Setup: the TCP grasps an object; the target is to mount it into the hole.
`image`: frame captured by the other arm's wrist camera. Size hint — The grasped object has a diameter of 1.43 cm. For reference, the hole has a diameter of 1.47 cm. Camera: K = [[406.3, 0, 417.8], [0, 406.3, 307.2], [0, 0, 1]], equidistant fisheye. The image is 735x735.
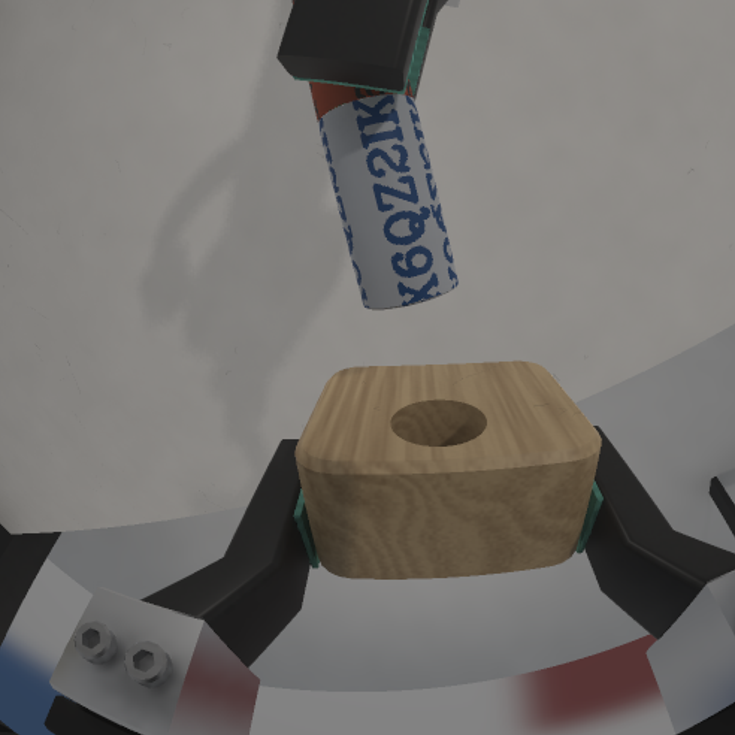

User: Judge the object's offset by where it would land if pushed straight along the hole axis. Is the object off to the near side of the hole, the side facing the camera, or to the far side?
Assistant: far
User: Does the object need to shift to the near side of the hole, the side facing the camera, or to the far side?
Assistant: near
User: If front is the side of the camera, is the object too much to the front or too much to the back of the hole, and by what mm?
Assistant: Too much to the back, 4 mm.
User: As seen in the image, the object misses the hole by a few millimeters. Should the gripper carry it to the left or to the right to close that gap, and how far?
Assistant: To the right, 4 mm
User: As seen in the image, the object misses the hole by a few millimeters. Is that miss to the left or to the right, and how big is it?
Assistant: To the left, 4 mm
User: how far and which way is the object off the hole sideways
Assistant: 4 mm left
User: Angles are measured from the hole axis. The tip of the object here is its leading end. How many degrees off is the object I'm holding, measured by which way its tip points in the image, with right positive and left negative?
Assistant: 12°
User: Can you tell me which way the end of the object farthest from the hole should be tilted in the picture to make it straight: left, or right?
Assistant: Right
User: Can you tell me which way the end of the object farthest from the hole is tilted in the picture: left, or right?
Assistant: Left
